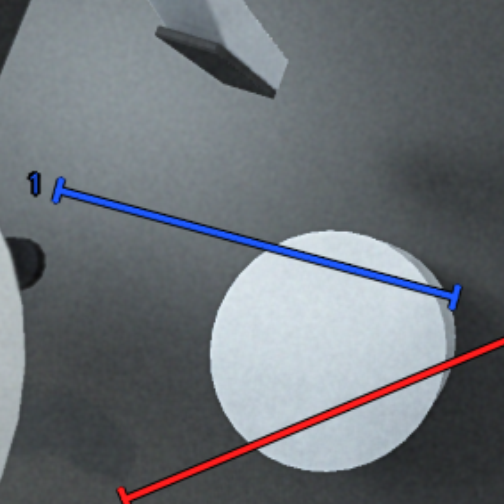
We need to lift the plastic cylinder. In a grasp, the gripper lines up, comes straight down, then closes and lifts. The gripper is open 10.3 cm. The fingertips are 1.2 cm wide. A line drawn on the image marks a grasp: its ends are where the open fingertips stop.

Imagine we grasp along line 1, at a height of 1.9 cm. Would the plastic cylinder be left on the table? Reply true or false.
true
